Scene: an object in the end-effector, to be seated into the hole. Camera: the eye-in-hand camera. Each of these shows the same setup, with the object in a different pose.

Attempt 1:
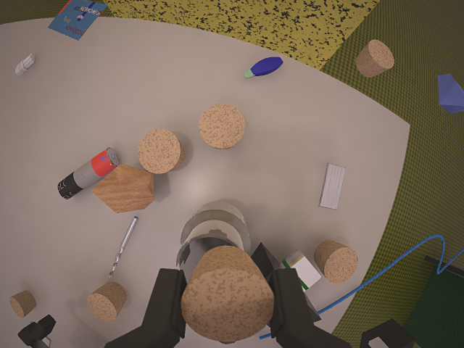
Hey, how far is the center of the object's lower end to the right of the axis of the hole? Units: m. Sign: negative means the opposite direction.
+0.007
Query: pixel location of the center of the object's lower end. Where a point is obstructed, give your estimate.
(225, 271)

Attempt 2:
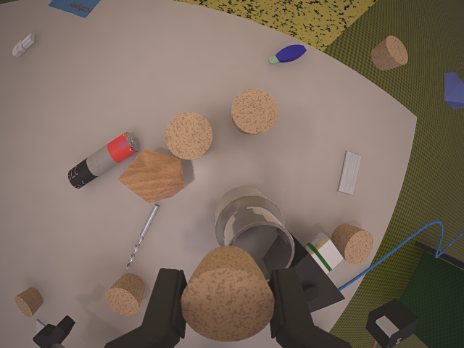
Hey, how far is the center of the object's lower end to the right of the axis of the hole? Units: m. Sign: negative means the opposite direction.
-0.017
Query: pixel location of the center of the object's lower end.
(227, 272)

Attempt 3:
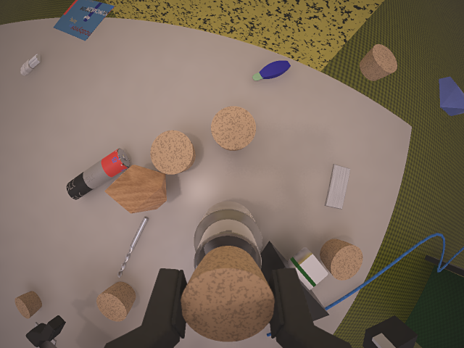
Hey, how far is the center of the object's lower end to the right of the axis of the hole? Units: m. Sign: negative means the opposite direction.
0.000
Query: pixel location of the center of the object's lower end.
(227, 272)

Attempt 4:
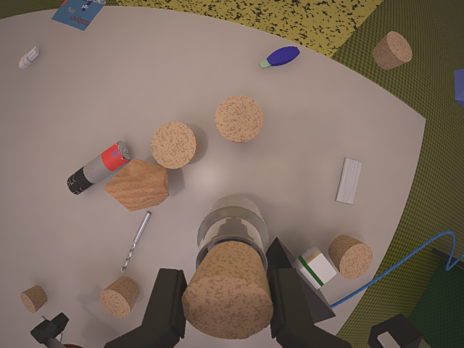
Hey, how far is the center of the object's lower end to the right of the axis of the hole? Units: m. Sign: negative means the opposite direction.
+0.001
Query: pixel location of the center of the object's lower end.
(233, 266)

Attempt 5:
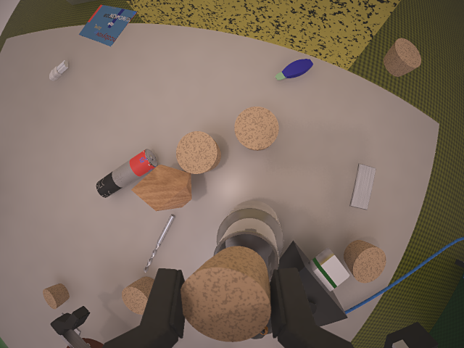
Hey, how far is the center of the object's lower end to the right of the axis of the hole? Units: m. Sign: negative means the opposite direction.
-0.002
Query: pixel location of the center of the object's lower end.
(238, 272)

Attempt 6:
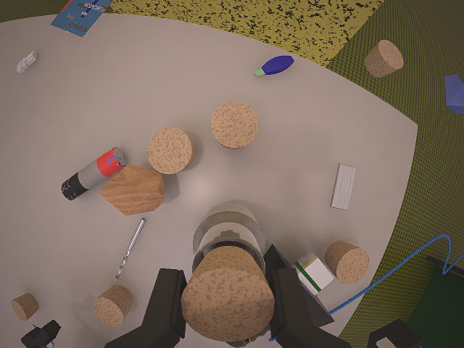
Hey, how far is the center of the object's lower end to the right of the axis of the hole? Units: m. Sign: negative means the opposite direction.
0.000
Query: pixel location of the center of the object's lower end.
(228, 272)

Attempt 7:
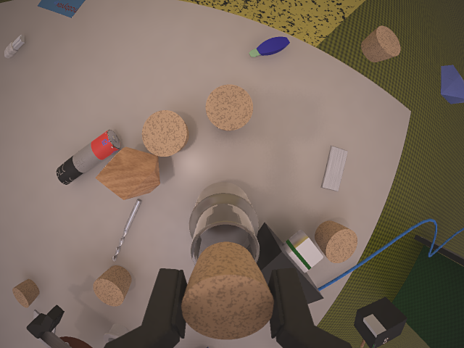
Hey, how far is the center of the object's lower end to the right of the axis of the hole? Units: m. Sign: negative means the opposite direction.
0.000
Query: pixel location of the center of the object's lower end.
(225, 267)

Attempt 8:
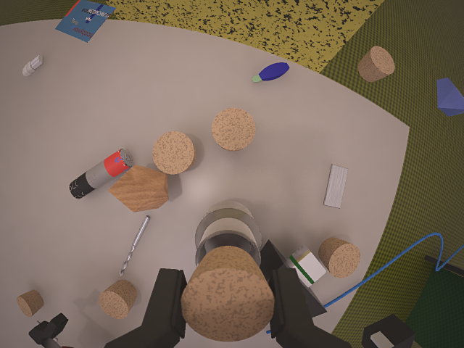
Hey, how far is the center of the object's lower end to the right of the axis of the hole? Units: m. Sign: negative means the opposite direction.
0.000
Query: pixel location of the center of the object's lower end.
(227, 272)
